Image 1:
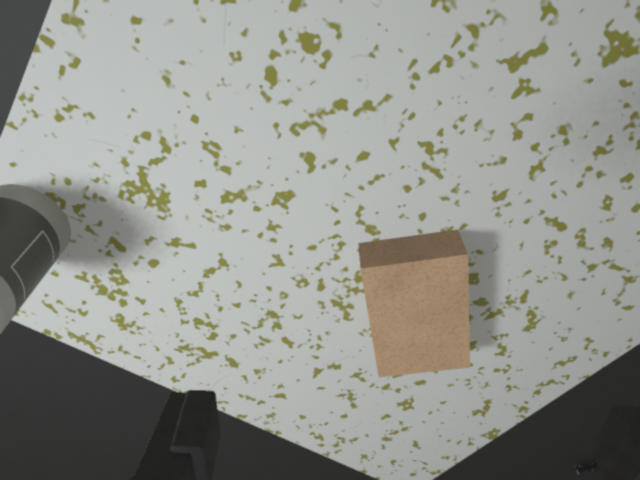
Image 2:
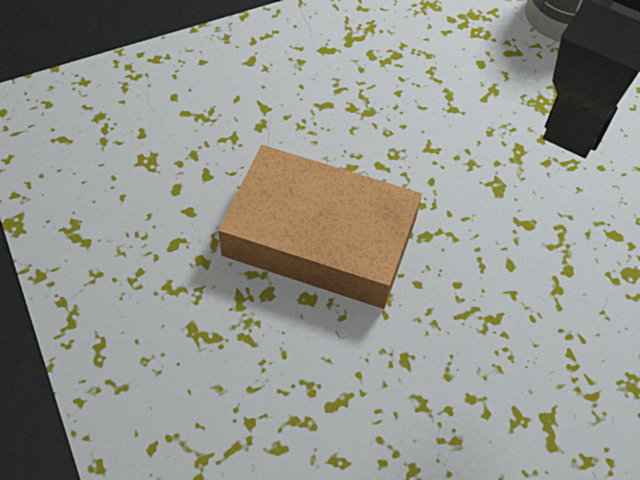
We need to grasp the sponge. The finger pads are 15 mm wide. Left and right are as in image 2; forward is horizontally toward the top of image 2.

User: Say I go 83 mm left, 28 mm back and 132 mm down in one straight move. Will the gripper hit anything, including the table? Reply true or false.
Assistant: false
